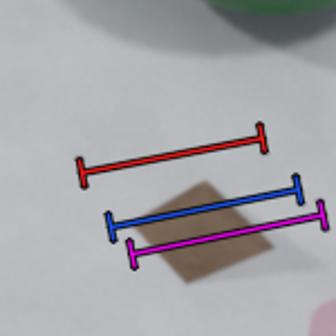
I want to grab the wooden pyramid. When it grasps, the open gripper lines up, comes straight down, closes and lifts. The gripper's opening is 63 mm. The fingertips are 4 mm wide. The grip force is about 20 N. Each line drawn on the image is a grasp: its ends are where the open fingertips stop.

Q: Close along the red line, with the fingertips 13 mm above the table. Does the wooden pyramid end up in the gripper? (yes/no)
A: no
